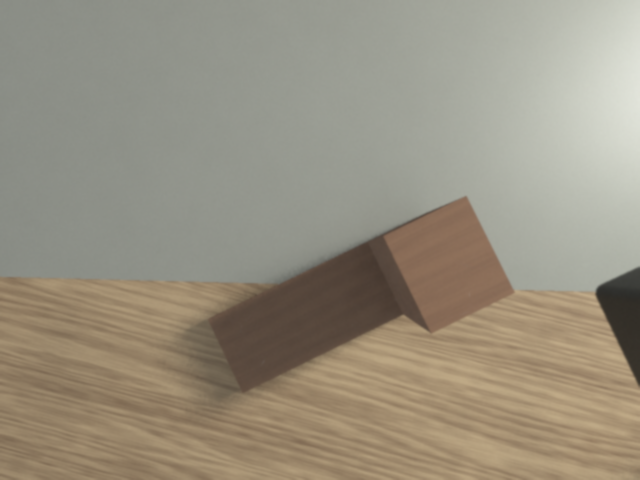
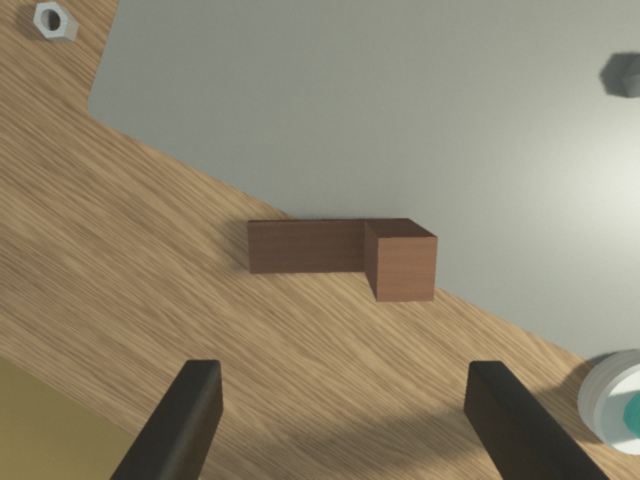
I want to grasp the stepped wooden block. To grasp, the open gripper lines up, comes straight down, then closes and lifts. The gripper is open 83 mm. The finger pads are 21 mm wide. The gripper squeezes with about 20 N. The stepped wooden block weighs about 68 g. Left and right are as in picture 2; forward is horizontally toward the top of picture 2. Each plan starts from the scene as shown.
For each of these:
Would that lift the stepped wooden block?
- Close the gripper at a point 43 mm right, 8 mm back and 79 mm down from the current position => No
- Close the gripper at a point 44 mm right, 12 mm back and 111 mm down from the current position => Yes
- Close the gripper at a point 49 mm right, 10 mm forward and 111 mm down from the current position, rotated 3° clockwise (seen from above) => Yes
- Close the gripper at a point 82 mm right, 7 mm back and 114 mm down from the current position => No
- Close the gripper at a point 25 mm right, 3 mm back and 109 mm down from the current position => Yes
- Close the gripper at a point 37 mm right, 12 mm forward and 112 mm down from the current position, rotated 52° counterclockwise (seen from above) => Yes
